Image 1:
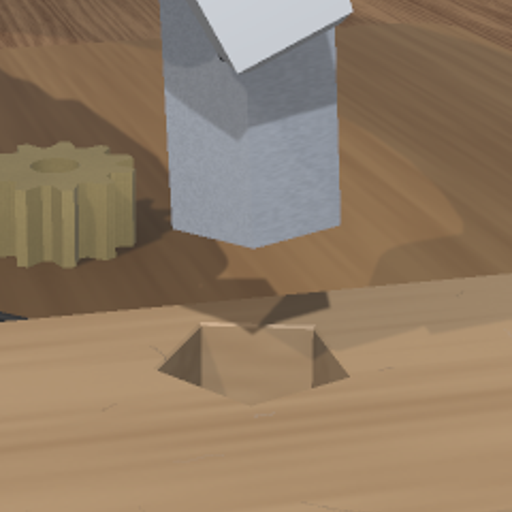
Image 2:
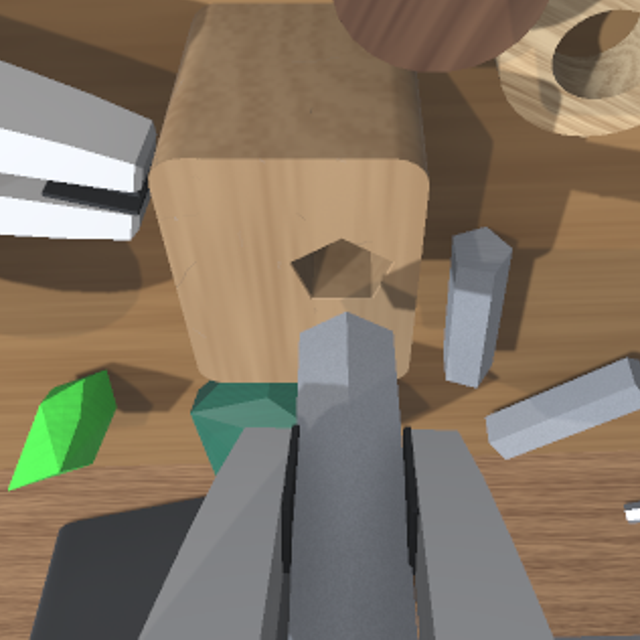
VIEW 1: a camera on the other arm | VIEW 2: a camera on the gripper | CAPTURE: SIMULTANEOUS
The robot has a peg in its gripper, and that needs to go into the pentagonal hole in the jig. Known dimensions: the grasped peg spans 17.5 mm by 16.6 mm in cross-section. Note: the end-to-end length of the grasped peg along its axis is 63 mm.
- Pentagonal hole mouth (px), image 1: (254, 358)
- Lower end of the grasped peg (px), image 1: (257, 217)
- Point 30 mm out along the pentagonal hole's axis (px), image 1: (258, 88)
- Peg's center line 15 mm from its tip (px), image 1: (251, 80)
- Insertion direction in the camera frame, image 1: [0.00, 0.97, 0.24]
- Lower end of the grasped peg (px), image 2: (346, 341)
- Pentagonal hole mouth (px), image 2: (342, 273)
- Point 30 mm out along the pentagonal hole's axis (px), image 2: (340, 412)
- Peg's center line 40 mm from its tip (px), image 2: (351, 570)
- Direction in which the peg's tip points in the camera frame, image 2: [-0.04, -0.65, 0.76]
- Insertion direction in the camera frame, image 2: [-0.01, -0.69, 0.72]
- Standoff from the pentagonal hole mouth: 16 mm
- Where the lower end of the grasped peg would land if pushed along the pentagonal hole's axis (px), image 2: (346, 274)
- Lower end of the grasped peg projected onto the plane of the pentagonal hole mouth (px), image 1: (255, 354)
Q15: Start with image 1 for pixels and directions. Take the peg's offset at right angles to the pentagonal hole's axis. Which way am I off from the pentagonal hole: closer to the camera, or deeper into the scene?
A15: Deeper into the scene.
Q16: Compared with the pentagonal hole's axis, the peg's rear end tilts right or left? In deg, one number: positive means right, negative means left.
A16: -3
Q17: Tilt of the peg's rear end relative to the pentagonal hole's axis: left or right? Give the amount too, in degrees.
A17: Left, 3°
